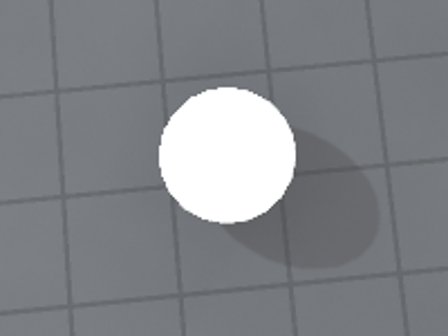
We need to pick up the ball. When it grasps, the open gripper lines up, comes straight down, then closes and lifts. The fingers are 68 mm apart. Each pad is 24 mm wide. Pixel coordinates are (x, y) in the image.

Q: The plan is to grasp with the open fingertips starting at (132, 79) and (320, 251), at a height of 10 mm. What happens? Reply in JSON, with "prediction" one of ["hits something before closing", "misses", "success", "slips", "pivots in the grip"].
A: {"prediction": "success"}
